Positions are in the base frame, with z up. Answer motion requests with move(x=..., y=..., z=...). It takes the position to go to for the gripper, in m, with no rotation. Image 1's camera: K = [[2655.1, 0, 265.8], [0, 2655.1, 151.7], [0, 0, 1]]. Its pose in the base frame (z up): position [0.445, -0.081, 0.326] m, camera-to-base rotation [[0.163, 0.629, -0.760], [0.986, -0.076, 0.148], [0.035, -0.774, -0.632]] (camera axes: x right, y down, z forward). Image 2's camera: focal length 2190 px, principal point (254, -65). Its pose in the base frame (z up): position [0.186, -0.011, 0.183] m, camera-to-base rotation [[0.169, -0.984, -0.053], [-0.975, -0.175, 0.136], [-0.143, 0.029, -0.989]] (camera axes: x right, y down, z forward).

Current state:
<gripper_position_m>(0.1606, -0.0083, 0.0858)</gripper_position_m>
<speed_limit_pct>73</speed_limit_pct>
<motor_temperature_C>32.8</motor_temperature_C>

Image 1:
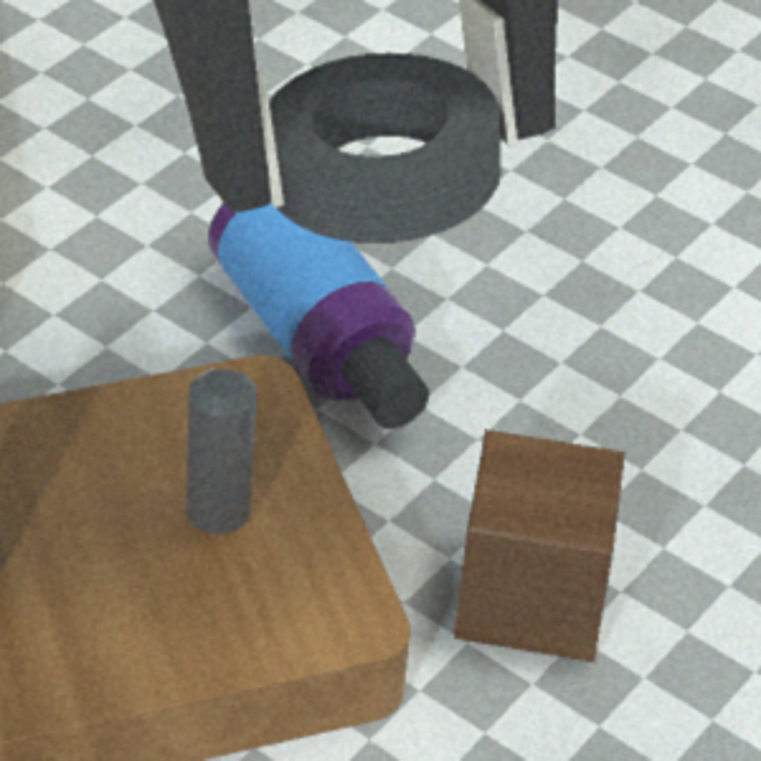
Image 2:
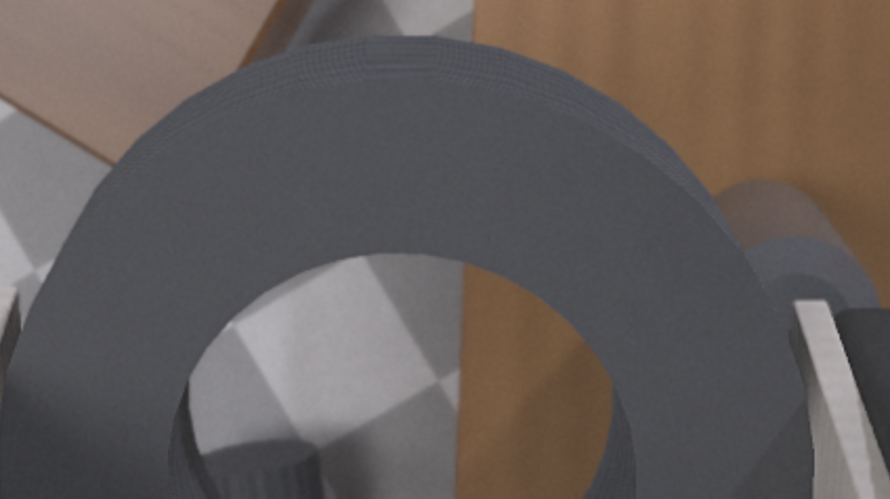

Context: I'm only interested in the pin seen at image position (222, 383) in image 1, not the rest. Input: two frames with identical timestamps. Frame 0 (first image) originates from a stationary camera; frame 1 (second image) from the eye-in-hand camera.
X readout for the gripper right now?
0.1606
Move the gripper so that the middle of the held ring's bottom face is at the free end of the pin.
move(x=0.1602, y=-0.0305, z=0.0468)
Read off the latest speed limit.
73%
